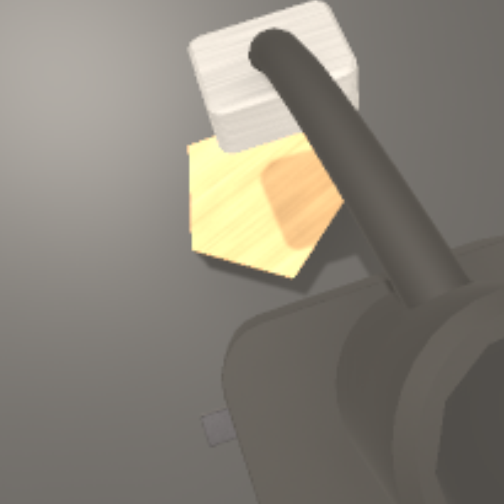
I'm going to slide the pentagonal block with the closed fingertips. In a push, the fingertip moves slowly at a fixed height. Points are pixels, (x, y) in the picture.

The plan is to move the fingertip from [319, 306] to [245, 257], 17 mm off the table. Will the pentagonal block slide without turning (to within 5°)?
No.
